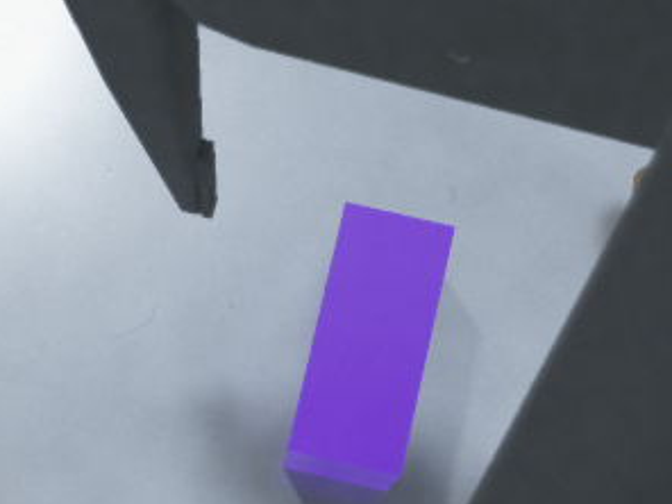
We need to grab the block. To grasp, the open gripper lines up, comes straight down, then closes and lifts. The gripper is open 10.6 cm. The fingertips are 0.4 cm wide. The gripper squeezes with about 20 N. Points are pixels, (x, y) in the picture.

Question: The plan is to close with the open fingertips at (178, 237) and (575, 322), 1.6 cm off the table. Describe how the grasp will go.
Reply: It's held firmly, and lifts cleanly.
